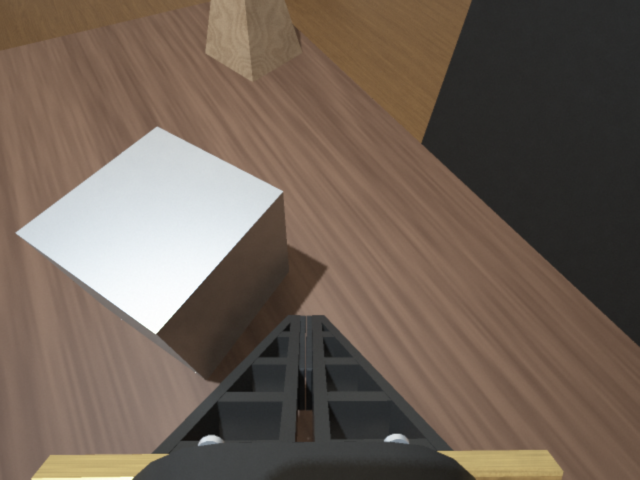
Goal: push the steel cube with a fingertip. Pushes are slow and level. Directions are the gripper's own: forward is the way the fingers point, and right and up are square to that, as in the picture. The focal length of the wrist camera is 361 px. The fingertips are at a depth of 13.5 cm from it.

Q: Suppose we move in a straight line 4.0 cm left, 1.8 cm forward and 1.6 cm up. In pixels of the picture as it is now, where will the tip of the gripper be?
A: (209, 274)

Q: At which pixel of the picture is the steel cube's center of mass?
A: (182, 256)

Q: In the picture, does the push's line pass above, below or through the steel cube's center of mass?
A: Through it

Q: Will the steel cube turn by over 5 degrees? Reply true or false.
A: false

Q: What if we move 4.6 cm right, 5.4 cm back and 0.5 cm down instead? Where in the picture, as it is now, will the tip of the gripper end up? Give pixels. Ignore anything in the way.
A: (494, 468)

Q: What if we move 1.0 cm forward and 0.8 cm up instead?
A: (306, 302)

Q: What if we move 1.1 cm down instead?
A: (305, 357)
